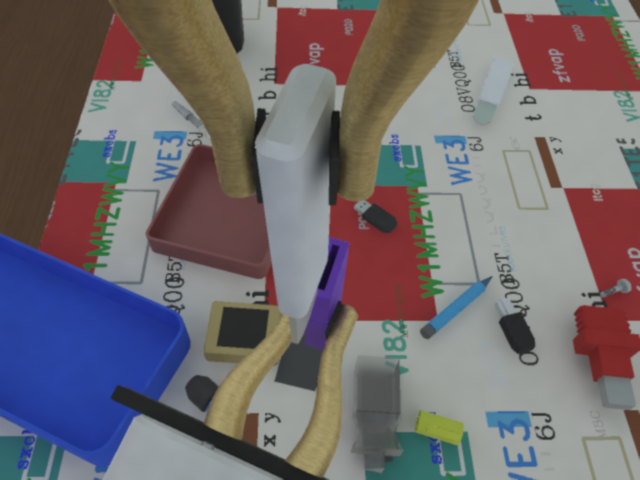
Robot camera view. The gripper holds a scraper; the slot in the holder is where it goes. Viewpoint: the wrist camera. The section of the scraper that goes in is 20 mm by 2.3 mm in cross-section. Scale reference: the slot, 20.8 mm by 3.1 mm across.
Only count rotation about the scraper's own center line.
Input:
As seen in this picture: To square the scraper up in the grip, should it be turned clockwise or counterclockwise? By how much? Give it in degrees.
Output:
counterclockwise, 17°
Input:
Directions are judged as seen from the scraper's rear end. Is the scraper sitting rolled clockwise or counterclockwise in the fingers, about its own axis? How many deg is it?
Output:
clockwise, 17°
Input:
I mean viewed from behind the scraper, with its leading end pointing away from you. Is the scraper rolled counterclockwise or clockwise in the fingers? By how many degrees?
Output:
clockwise, 17°
